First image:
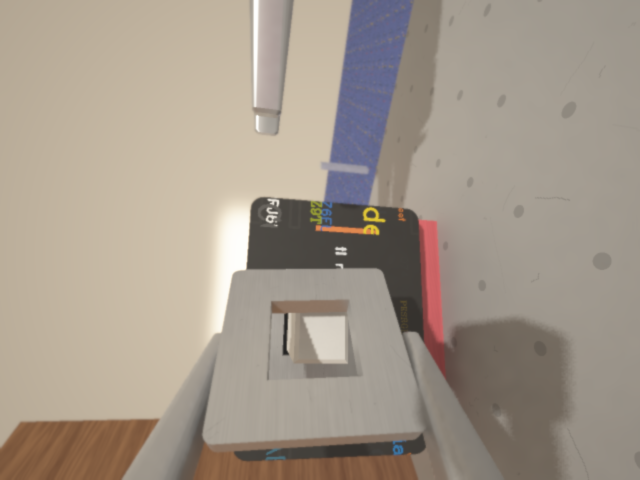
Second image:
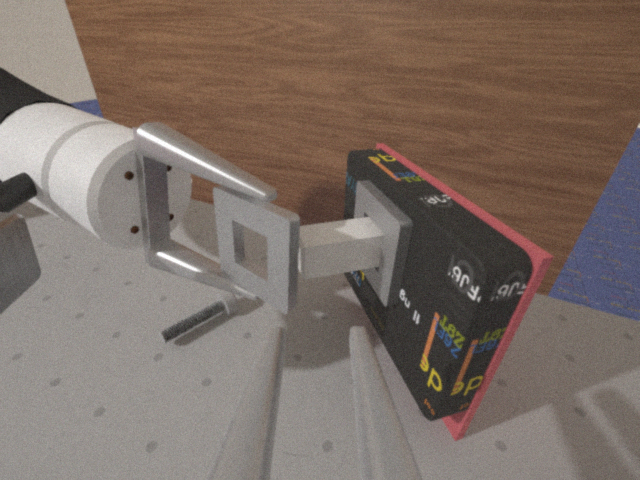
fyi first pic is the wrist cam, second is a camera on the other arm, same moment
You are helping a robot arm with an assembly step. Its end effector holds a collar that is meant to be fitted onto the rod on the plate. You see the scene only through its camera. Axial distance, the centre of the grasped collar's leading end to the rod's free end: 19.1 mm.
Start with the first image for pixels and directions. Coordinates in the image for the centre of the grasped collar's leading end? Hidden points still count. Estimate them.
(311, 347)
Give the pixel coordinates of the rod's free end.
(322, 335)
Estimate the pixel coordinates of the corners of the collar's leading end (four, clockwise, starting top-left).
(235, 282), (377, 280), (422, 439), (206, 453)
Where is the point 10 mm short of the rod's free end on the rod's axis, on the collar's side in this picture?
(327, 336)
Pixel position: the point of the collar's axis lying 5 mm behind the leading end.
(312, 338)
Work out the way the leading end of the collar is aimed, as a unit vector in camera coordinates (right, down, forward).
[-0.06, 0.72, 0.69]
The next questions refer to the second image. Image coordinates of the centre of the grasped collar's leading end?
(260, 245)
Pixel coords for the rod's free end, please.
(297, 253)
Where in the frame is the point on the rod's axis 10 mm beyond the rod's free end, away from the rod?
(278, 256)
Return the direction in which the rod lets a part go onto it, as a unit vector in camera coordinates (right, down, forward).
[0.96, -0.14, 0.25]
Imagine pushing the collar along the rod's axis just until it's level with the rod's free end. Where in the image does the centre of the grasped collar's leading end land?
(295, 240)
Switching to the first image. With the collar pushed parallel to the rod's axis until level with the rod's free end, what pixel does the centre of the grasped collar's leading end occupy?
(305, 341)
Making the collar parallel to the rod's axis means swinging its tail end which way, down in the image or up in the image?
down
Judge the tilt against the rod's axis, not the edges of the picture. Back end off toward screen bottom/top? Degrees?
Toward screen top, 35°
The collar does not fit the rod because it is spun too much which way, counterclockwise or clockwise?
counterclockwise
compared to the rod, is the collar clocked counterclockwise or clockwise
counterclockwise
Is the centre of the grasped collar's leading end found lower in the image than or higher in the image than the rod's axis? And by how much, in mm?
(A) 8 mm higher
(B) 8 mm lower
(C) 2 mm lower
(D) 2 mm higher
C
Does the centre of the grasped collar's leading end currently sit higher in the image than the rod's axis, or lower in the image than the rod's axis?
lower
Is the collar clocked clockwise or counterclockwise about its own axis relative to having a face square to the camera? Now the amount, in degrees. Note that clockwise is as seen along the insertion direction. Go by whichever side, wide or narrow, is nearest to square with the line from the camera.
counterclockwise, 8°
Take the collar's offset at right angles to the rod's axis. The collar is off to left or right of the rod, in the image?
Left
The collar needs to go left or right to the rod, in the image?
Right
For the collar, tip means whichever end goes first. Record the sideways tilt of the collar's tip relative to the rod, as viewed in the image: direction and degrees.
Right, 4°
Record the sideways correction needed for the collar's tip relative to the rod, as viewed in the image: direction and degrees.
Left, 4°
